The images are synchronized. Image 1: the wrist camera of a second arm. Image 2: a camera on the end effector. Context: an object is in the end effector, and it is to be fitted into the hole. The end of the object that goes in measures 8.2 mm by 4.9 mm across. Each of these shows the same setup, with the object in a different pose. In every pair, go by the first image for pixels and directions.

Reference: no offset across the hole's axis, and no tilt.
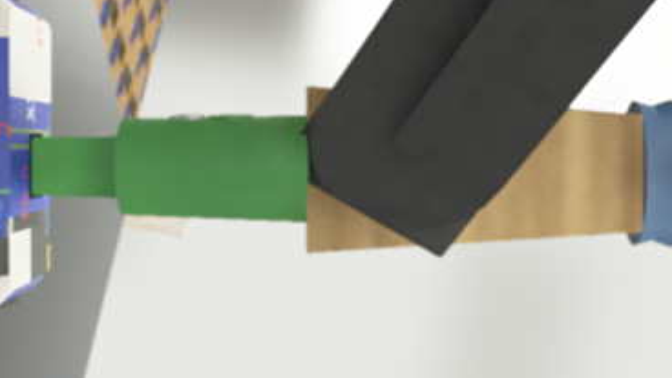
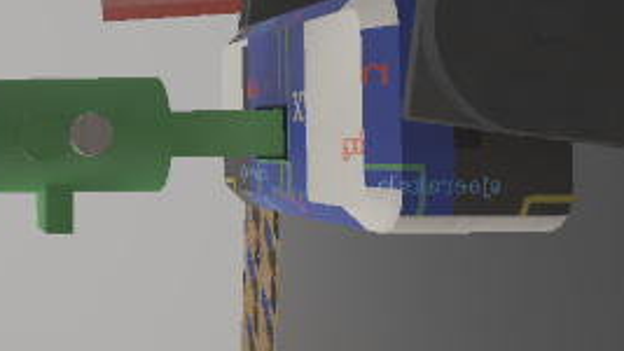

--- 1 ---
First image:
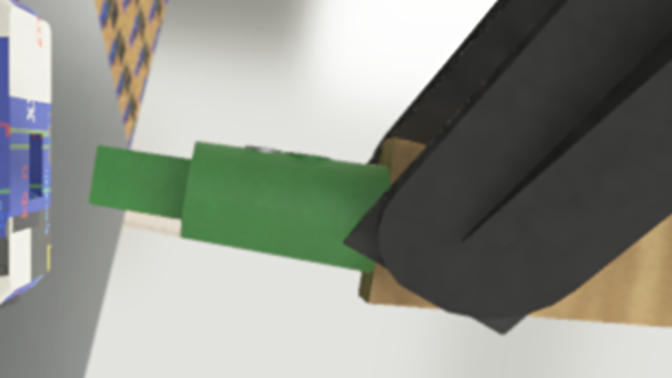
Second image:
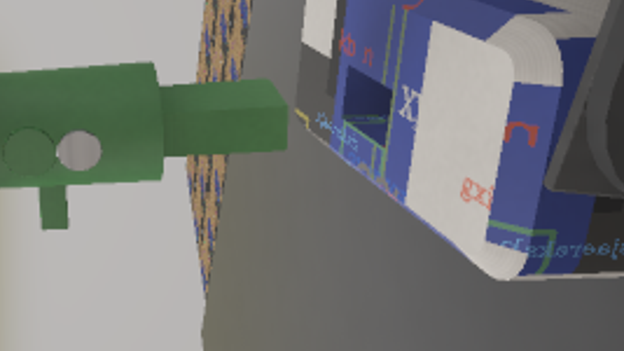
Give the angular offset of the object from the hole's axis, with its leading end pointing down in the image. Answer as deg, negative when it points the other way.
-8
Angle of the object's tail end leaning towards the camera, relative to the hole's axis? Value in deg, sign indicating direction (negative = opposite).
-5
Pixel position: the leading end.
(95, 174)

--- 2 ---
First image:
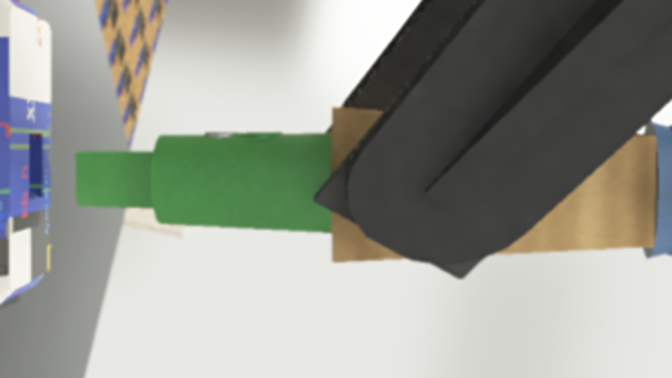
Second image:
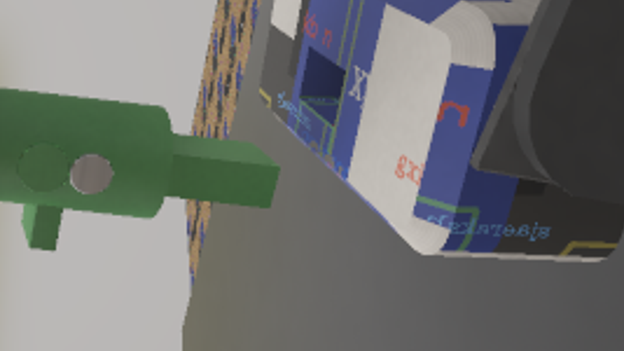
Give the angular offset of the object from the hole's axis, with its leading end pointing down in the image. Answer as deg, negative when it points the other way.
0
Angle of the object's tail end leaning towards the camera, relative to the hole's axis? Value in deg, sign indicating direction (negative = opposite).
5
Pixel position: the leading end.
(80, 177)

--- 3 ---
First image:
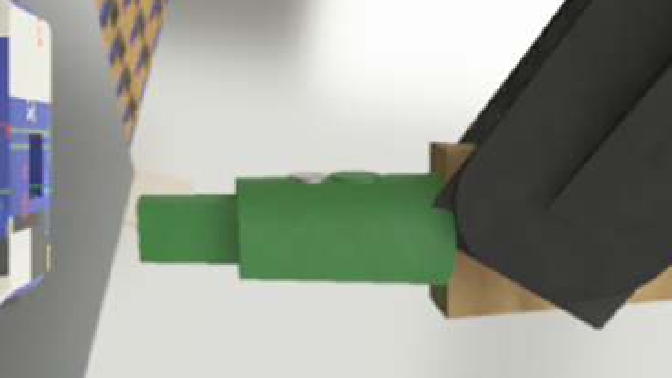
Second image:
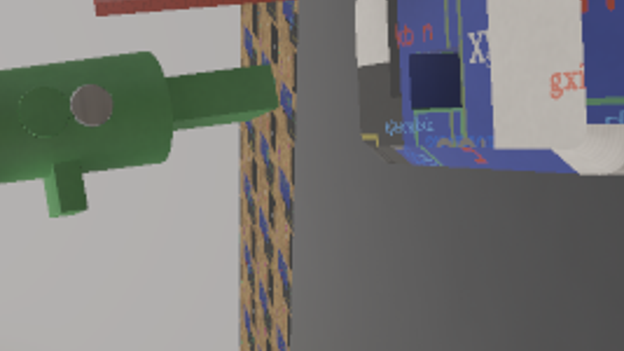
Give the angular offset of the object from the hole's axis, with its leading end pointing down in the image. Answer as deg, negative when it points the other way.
3
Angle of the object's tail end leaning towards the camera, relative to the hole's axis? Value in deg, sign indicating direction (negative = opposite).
-5
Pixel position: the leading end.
(138, 228)

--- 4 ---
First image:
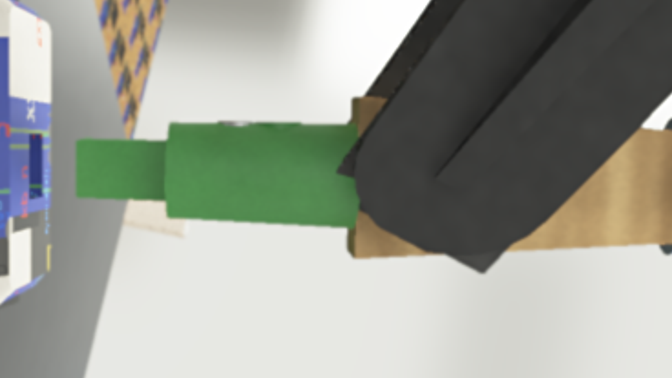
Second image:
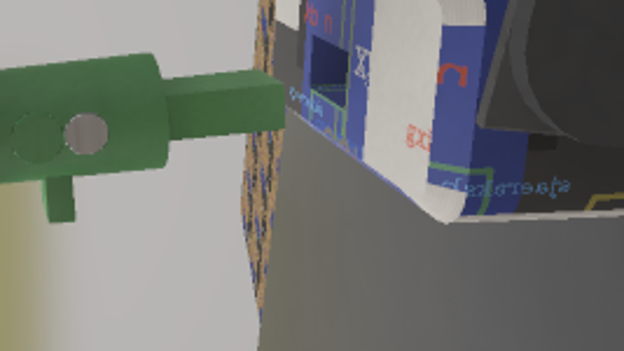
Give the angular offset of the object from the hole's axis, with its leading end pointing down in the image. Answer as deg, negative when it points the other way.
-1
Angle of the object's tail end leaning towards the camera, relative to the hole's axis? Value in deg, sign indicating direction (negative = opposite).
-4
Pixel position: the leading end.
(78, 167)

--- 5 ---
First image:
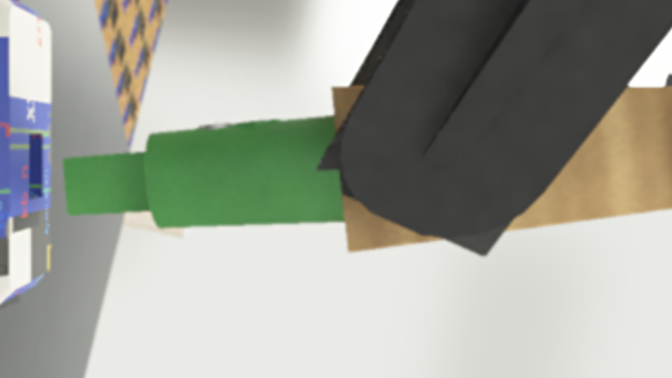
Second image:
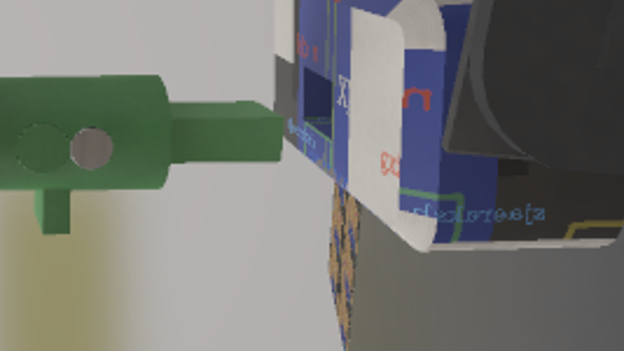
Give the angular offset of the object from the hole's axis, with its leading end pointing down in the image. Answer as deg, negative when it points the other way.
5
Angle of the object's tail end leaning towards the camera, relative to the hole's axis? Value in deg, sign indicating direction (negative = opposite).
4
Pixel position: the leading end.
(70, 186)
